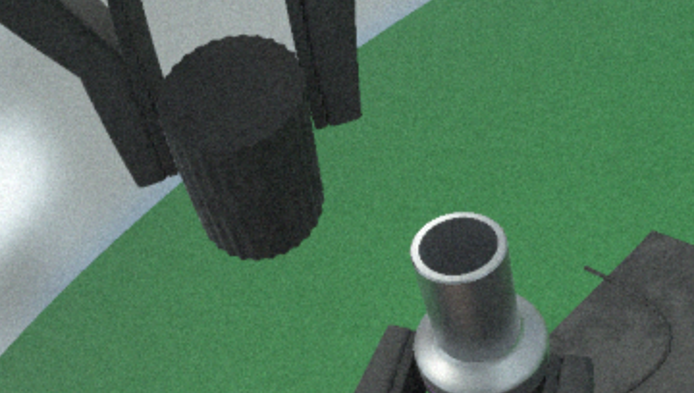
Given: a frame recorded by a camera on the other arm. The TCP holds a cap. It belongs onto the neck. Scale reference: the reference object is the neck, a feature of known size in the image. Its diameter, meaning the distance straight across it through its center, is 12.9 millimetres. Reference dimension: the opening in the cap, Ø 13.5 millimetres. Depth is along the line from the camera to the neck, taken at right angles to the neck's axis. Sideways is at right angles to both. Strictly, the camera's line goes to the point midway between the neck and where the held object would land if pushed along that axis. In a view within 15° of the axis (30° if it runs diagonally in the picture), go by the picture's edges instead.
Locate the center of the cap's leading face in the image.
(261, 201)
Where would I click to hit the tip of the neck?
(458, 245)
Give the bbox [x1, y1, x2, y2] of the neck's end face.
[409, 211, 506, 282]
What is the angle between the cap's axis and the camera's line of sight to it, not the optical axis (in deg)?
37°
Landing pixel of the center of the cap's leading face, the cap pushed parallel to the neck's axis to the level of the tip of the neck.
(268, 219)
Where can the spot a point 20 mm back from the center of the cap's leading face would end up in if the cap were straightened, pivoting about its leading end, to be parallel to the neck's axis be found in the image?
(217, 75)
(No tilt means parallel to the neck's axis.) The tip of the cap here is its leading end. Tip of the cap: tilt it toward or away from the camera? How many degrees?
Toward, 17°
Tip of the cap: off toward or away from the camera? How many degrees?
Away, 17°
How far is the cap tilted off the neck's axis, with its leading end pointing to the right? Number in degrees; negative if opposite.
-5
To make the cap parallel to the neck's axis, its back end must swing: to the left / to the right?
Left
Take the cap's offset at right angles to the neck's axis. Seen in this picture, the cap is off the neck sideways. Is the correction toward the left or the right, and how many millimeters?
Toward the right, 24.0 mm
